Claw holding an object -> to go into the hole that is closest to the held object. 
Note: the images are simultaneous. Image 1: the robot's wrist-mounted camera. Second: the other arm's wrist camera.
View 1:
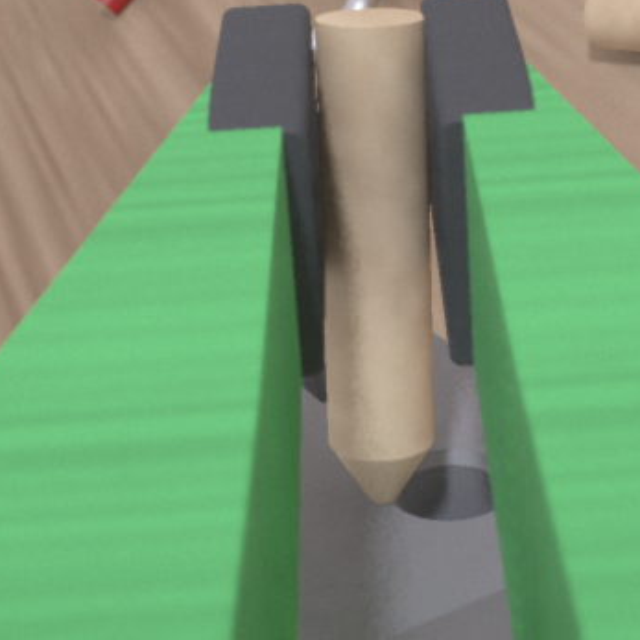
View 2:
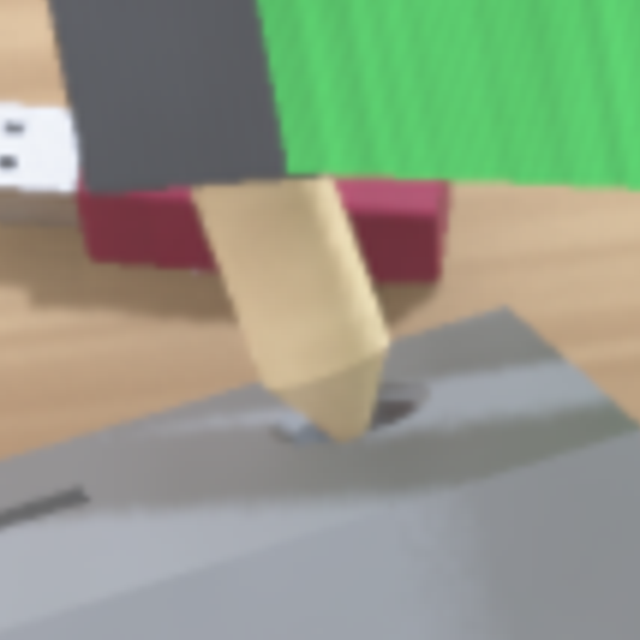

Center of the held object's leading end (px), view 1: (383, 498)
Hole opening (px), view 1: (450, 483)
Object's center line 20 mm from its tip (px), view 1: (377, 272)
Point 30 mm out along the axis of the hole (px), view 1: (438, 157)
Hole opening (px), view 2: (351, 412)
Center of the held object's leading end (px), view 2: (352, 435)
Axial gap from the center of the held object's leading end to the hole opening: 0.3 mm
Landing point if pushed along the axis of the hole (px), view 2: (353, 438)
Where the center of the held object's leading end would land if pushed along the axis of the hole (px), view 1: (383, 500)
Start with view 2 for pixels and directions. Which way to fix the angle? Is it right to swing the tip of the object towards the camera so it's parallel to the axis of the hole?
No
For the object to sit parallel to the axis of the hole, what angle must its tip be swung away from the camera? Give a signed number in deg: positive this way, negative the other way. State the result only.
3
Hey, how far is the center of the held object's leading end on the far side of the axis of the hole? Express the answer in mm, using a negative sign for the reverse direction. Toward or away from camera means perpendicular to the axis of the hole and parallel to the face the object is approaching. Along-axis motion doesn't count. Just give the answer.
-6.2
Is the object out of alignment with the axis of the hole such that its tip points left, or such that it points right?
Right
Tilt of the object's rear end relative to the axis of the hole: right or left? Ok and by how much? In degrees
5 degrees left
